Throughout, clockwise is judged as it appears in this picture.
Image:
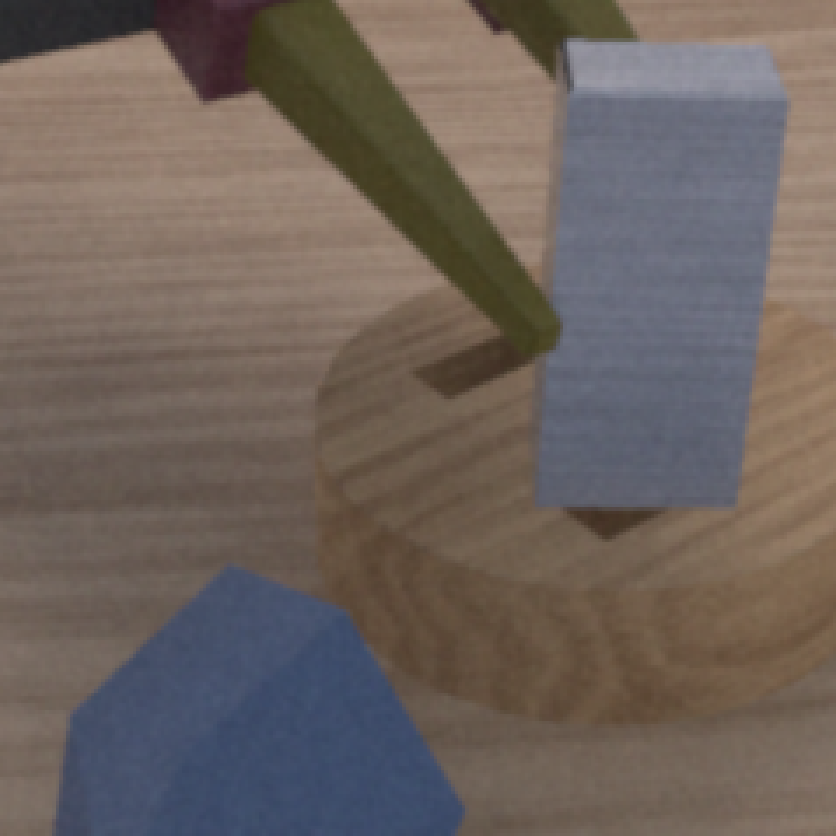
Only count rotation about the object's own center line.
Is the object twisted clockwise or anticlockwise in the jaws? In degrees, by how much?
29.5° clockwise
